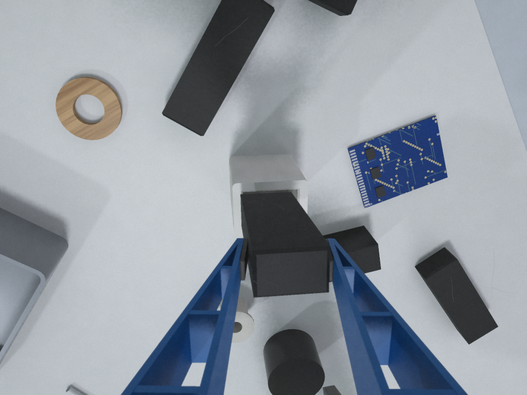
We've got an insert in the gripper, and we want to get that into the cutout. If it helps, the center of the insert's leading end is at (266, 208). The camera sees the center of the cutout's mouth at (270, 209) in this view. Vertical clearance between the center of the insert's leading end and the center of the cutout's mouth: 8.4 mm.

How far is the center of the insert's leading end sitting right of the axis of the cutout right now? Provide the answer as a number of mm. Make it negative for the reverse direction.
-2
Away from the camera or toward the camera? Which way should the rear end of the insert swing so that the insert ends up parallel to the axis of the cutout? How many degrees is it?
Away, 8°
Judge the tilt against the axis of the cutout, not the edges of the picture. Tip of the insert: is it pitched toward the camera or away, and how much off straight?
Away, 8°
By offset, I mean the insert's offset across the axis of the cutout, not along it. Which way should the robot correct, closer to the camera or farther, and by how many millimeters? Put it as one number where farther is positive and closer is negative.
+5 mm
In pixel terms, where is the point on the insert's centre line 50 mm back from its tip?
(279, 242)
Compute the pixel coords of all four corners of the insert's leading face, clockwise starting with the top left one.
(242, 195), (288, 193), (288, 221), (243, 223)
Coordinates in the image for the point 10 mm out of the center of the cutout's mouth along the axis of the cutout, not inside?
(273, 216)
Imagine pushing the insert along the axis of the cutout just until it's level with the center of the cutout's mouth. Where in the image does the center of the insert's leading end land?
(264, 202)
